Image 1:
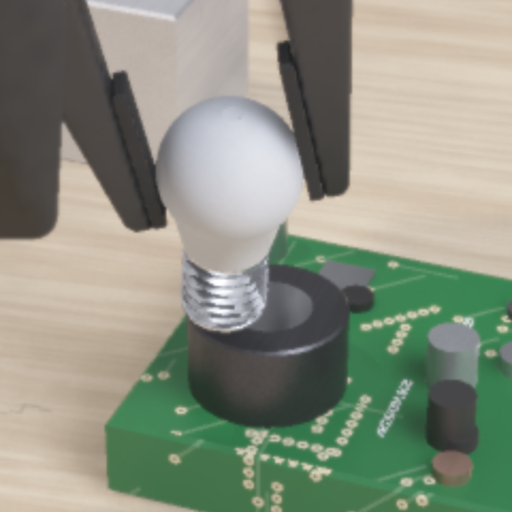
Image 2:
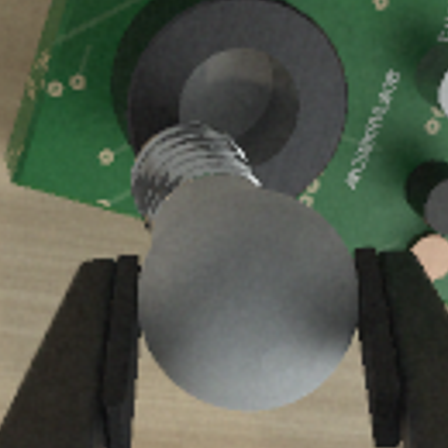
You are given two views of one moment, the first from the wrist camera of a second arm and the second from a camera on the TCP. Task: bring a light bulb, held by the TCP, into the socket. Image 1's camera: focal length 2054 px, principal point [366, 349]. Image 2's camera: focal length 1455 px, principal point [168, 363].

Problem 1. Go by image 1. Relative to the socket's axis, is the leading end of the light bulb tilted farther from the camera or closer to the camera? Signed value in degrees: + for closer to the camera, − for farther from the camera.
-11

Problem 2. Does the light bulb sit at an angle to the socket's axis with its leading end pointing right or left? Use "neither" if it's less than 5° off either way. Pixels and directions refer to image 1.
neither

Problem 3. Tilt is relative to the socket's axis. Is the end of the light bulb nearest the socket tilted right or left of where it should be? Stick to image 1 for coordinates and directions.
left
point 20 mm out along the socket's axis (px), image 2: [285, 160]
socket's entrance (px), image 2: [239, 109]
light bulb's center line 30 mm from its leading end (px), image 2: [264, 333]
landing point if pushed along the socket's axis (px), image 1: [223, 326]
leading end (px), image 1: [223, 303]
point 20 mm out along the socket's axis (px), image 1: [269, 185]

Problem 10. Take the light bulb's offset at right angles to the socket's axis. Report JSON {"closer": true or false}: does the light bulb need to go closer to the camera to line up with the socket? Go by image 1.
{"closer": false}

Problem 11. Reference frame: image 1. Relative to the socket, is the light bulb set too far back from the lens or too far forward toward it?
Too far forward toward the lens, 5 mm.
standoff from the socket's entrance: 4 mm
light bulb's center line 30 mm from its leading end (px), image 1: [231, 138]
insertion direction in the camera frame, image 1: [-0.04, 0.82, 0.58]
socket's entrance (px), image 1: [268, 306]
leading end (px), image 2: [186, 174]
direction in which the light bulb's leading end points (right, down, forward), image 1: [-0.08, 0.69, 0.72]
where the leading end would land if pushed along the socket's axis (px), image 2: [179, 163]
